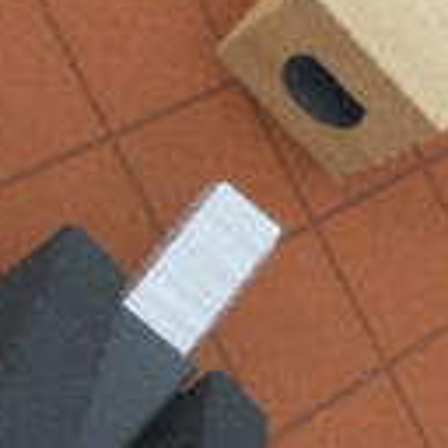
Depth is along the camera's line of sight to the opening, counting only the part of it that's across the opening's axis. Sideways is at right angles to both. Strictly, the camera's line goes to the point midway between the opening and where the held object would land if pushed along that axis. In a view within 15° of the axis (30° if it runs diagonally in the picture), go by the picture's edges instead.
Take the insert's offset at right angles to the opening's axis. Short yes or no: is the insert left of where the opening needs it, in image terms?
No
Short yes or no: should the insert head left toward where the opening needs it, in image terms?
Yes
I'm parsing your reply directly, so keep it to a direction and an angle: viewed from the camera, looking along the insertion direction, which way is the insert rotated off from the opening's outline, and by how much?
counterclockwise 9°
